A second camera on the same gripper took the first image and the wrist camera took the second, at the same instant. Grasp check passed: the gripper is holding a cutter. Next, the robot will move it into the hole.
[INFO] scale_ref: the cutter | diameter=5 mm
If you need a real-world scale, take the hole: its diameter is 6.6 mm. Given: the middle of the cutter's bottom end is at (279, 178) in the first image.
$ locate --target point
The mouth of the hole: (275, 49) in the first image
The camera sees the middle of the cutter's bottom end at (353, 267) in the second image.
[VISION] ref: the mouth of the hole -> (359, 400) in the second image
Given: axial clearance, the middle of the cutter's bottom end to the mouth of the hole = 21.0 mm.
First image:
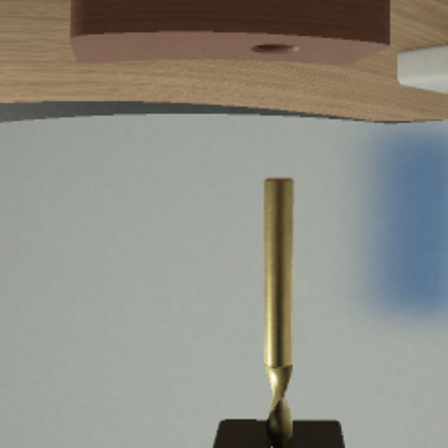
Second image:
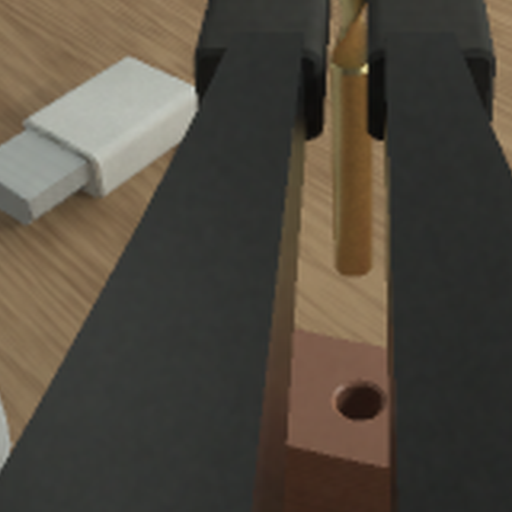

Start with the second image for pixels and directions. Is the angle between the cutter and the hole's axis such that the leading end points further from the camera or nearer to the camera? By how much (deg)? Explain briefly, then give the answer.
If it were straight, the cutter would be seen about 46° from end-on
It's seen about 46° from end-on
Its rear end leans 46 - 46 = 0°
Final answer: 0°

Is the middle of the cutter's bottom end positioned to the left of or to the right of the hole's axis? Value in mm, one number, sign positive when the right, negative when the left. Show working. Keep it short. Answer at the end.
Leading end at (353, 267), hole at (359, 400)
Gap along the axis ≈ 21.0 mm
Pushed straight in, it lands at (354, 369)
Its miss has a component of 4.0 px to the left
Scale that way ≈ 7.17 px/mm
Offset = 4.0 / 7.17 = 0.6 mm
Final answer: -0.6

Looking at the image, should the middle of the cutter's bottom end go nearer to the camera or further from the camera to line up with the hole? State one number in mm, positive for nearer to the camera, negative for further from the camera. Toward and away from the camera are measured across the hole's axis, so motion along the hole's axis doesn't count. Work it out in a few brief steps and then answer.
The second image: leading end at (353, 267), hole at (359, 400)
The first image: leading end at (279, 178), hole at (275, 49)
Let g be the gap along the axis, d the offset away from the second image's camera, and s the offset to the right in the second image
s ≈ -0.6 mm
In the second image it looks 17.7 mm out along the axis: 0.63 g + 0.78 d = 17.7
In the first image it looks 21.7 mm out along the axis: 0.98 g + 0.2 d + 0.01 s = 21.7
Solving: g = 21.0 mm, d = 5.8 mm
Final answer: +5.8
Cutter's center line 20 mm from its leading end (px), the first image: (278, 294)
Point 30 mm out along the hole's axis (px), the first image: (274, 234)
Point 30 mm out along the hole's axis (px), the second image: (357, 247)
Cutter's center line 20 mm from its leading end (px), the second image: (352, 148)
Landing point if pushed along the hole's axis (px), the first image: (279, 55)
